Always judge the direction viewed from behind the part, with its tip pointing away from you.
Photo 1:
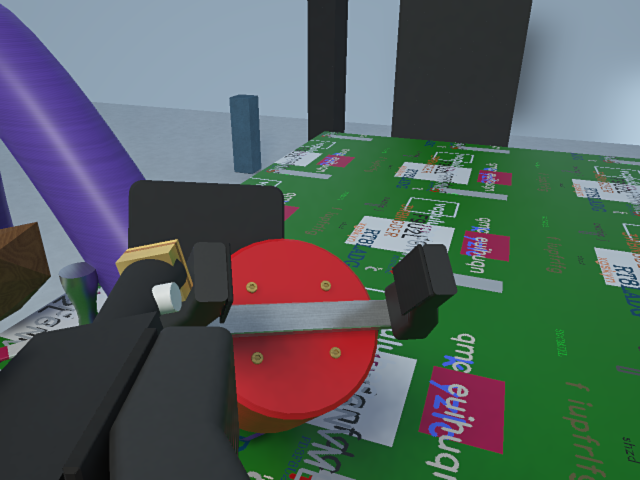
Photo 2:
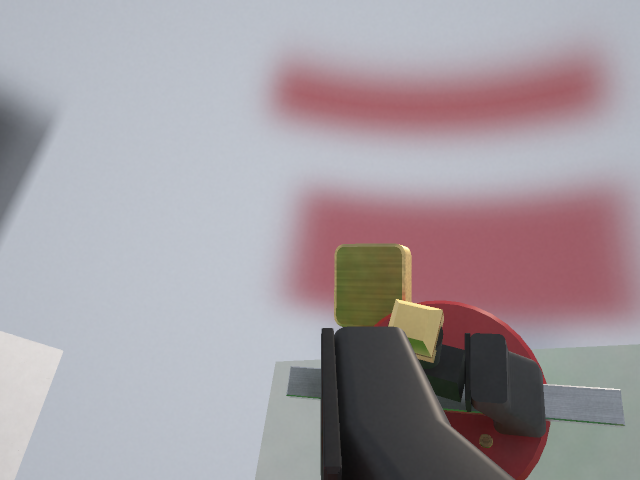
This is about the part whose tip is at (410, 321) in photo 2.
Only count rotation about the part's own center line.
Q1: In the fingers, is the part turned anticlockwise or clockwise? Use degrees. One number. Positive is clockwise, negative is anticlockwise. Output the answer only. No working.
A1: -12

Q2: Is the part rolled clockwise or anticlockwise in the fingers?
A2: anticlockwise
